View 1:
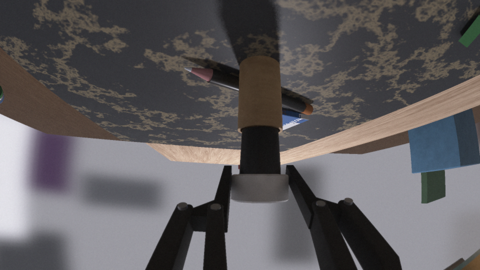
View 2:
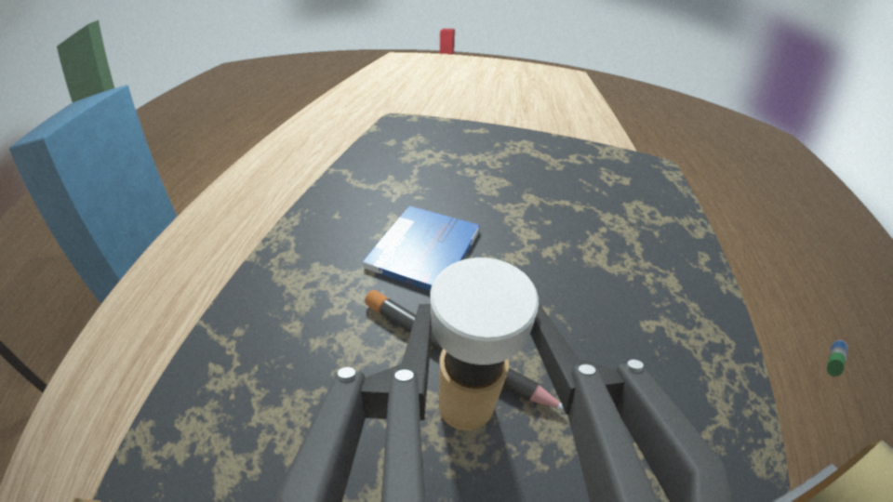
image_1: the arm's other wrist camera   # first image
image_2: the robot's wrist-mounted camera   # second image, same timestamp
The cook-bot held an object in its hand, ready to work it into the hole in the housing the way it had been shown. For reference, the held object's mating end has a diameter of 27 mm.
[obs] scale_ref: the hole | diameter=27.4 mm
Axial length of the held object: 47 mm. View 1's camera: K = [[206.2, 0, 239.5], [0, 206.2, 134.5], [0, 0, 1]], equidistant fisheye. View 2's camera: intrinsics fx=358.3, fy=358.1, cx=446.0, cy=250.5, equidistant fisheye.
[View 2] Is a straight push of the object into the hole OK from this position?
Yes. It's lined up and straight, so slide it straight in.
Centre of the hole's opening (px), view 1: [260, 130]
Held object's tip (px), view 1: [260, 131]
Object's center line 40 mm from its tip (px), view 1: [259, 190]
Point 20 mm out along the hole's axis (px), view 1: [259, 160]
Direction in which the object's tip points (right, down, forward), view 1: [0.02, -0.97, 0.23]
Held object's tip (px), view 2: [474, 361]
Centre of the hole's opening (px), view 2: [474, 361]
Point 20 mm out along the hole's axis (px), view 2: [479, 337]
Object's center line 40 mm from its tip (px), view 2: [483, 305]
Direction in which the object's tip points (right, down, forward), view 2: [-0.02, 0.74, 0.68]
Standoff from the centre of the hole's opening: 0.3 mm
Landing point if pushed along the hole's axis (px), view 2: [474, 361]
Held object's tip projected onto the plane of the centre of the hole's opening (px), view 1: [260, 130]
